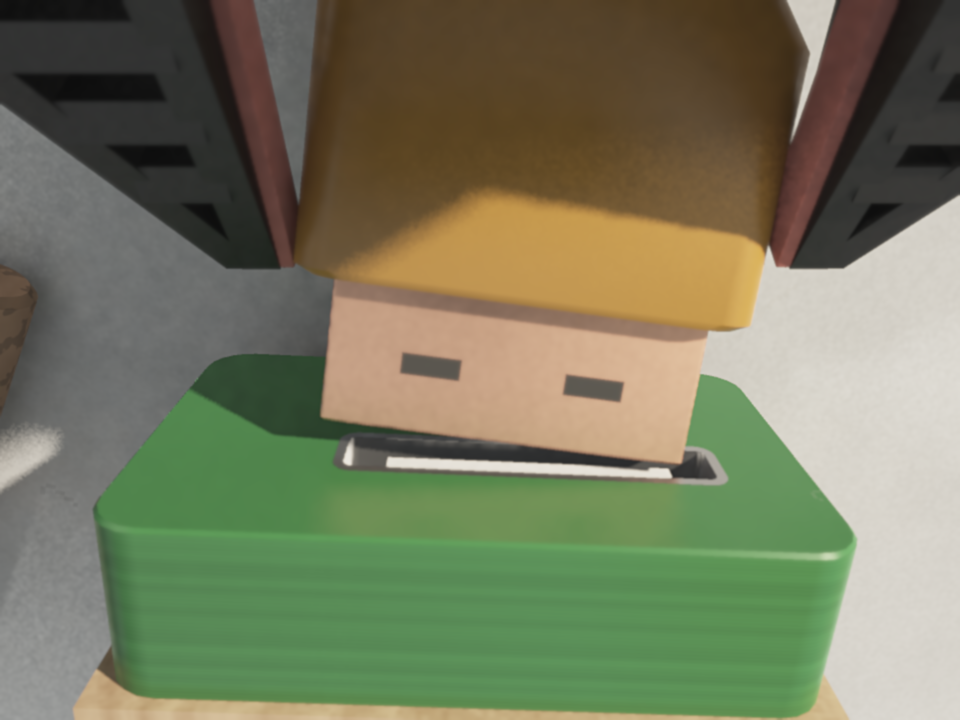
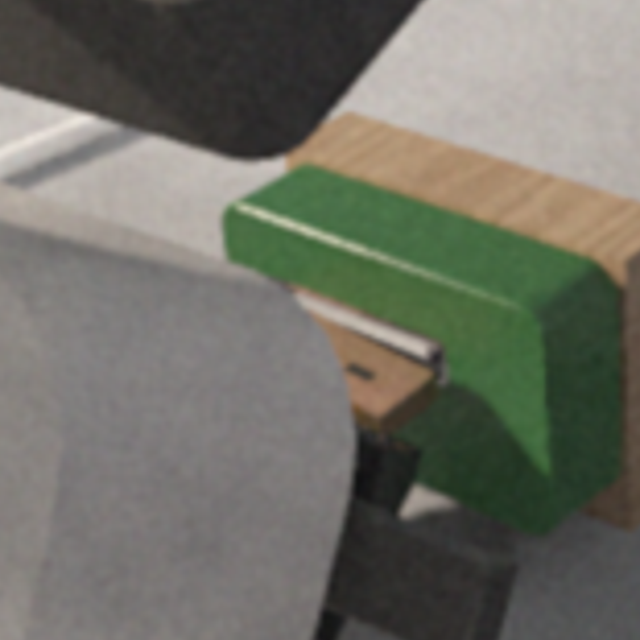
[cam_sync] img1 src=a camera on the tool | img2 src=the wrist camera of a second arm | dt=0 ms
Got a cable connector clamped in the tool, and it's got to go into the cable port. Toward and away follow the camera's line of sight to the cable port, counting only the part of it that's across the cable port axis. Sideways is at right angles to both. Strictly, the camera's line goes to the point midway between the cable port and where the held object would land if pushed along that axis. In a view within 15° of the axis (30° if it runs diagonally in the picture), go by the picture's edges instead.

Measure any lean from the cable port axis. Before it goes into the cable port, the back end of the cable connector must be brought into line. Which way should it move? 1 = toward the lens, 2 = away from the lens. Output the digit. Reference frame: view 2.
1

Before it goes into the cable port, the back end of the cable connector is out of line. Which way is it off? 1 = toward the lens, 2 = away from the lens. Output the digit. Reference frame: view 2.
2

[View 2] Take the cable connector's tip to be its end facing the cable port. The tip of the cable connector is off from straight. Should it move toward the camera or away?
away

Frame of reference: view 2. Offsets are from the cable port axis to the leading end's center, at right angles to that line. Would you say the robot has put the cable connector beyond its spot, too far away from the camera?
No

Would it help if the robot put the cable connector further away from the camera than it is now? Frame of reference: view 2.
Yes

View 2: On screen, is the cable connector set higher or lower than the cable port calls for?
lower

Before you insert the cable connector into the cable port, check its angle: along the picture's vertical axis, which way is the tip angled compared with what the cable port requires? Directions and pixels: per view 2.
Up

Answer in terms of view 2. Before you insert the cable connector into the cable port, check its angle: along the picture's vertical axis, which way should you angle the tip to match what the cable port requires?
Down

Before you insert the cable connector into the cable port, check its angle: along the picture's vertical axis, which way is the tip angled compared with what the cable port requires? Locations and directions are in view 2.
Up
